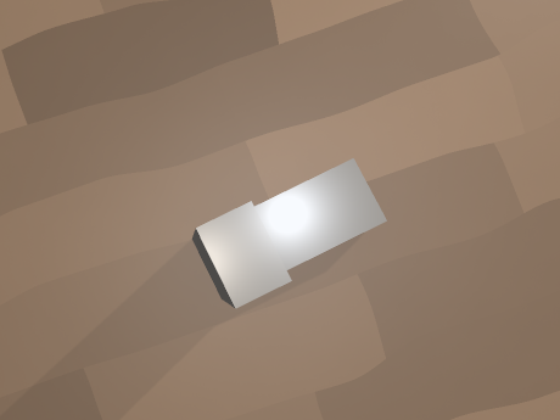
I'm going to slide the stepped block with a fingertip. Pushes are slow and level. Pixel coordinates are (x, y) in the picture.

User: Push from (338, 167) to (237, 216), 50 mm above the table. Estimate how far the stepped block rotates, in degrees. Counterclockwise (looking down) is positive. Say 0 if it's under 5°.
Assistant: 14

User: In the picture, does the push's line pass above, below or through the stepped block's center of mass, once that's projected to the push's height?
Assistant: Above it

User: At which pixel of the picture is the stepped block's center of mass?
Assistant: (266, 240)

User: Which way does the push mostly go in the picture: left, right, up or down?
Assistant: left
